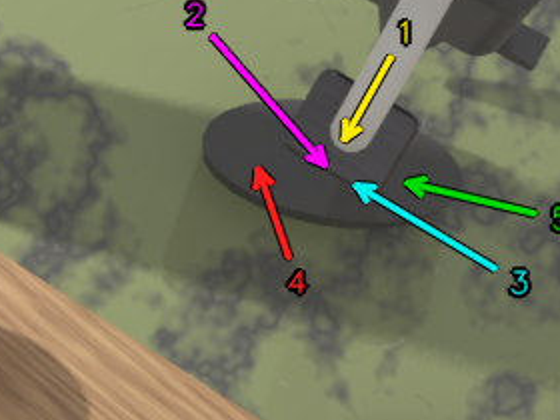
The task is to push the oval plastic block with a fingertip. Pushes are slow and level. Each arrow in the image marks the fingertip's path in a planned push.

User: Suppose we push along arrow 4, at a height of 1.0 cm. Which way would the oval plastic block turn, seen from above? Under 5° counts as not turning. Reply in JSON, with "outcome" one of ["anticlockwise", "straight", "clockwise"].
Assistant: {"outcome": "clockwise"}

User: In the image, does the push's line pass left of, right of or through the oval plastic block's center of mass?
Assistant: Left of it

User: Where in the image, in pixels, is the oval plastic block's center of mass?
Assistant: (329, 165)
